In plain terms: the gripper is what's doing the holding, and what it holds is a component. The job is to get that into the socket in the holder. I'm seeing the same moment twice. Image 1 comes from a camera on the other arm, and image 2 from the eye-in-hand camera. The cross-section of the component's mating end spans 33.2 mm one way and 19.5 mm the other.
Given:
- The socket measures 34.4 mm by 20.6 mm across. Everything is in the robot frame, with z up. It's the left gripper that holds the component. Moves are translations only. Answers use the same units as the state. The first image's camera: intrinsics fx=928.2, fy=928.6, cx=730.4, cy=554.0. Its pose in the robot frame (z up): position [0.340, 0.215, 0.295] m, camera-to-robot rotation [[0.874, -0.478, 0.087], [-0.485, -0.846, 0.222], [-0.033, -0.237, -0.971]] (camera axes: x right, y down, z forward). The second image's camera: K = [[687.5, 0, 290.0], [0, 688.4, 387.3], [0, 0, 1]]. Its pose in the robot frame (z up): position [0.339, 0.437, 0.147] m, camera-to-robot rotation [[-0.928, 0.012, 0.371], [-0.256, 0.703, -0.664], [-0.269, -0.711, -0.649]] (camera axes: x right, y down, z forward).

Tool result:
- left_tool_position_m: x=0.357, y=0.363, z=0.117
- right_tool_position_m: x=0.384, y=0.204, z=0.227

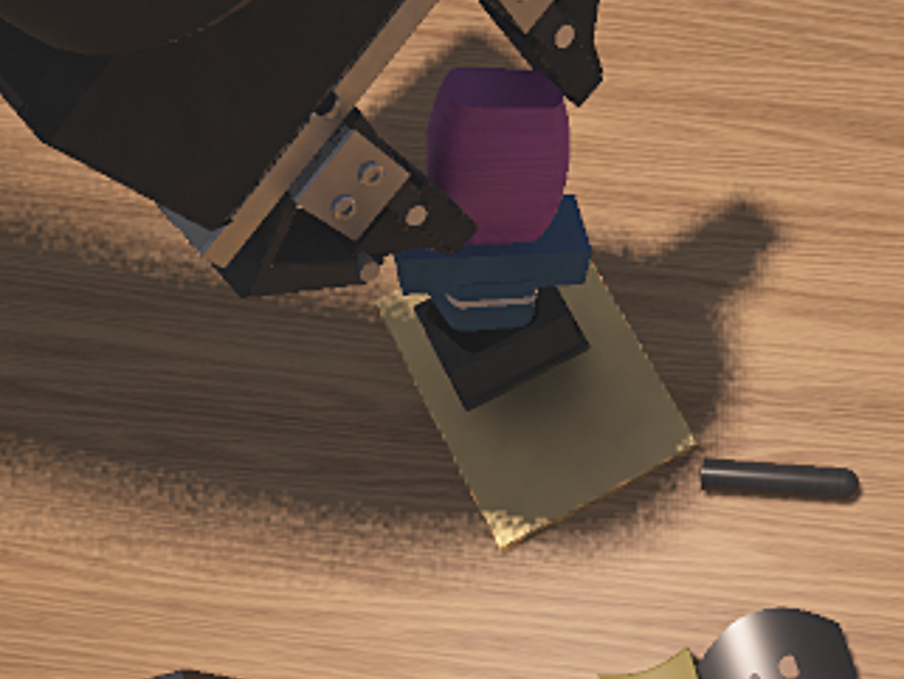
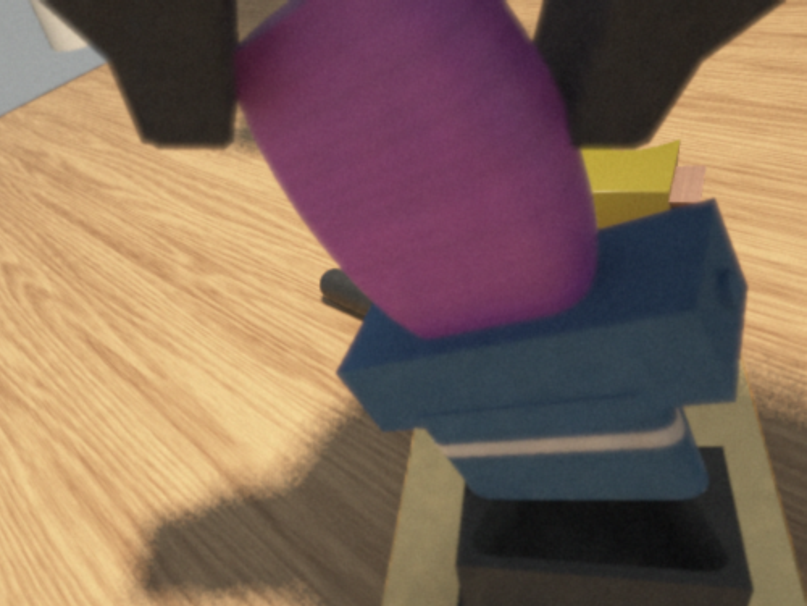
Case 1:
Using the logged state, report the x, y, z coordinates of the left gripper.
x=0.357, y=0.363, z=0.117
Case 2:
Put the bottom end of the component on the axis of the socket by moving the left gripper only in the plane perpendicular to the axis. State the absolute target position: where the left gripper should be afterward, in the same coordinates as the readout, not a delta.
x=0.357, y=0.366, z=0.117
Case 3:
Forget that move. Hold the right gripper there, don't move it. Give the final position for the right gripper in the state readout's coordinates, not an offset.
x=0.384, y=0.204, z=0.227
